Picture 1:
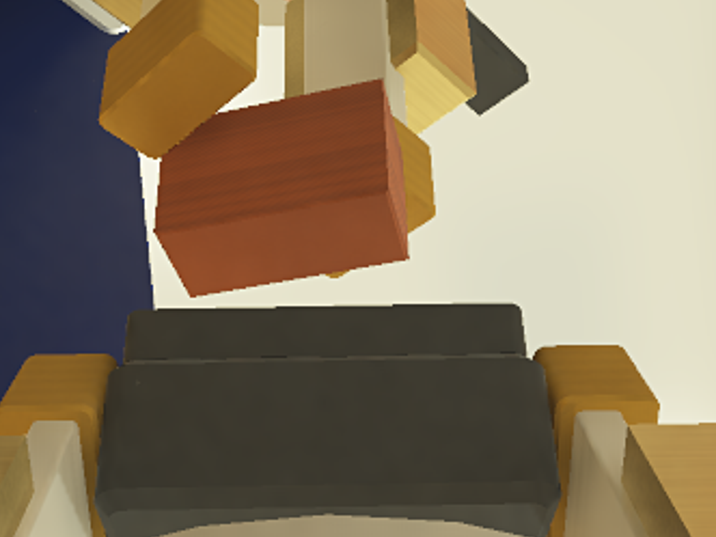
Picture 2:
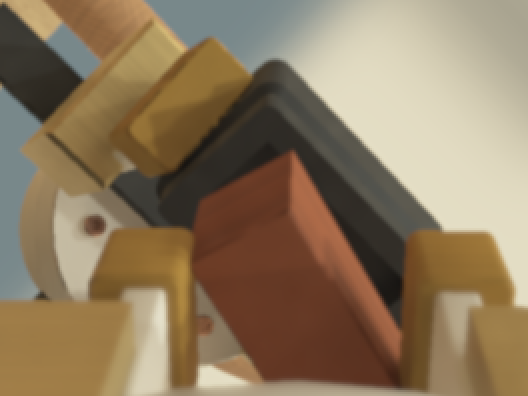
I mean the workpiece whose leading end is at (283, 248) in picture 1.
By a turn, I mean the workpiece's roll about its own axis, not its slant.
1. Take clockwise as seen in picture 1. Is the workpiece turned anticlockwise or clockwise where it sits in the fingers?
clockwise

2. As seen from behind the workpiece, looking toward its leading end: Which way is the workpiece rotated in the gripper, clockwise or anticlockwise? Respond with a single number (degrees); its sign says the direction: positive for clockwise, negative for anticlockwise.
-30

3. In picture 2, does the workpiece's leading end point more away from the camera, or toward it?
away

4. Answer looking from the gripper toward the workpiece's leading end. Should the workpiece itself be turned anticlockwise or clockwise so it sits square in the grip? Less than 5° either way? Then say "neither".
clockwise
